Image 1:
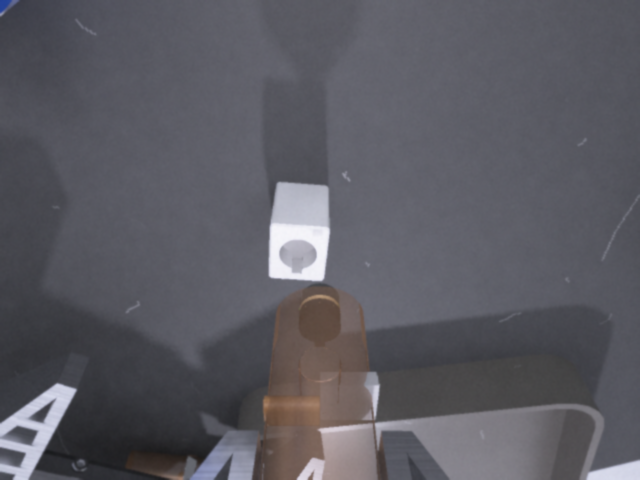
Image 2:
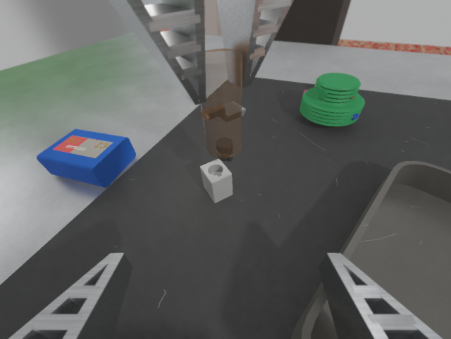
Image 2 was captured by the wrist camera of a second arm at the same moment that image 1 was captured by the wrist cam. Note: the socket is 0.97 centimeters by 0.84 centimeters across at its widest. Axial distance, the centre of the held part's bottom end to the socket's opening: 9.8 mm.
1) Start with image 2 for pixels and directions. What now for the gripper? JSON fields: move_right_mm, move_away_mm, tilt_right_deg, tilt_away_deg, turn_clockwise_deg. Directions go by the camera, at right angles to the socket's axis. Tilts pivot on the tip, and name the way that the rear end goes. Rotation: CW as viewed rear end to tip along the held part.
{"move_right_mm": -5.8, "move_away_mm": 0.6, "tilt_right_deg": 0, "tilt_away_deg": 0, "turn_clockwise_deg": 5}
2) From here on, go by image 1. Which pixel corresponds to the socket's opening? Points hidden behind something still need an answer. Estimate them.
(298, 254)
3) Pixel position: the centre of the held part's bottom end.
(319, 297)
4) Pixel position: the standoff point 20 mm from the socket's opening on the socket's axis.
(294, 322)
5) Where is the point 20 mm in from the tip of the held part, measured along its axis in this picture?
(319, 378)
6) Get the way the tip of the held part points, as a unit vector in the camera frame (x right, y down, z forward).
[0.00, -0.60, 0.80]
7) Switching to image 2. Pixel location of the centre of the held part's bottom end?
(225, 156)
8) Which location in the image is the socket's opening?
(215, 169)
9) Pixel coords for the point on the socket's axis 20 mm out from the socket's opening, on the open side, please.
(211, 140)
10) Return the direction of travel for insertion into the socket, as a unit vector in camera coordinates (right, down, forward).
[0.05, 0.71, 0.71]
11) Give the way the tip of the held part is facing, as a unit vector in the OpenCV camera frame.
[0.05, 0.71, 0.71]
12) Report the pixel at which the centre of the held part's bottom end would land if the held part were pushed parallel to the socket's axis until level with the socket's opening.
(226, 169)
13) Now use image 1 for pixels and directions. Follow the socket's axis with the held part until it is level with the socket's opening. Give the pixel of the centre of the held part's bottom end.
(319, 266)
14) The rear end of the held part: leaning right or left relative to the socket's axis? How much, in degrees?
0°
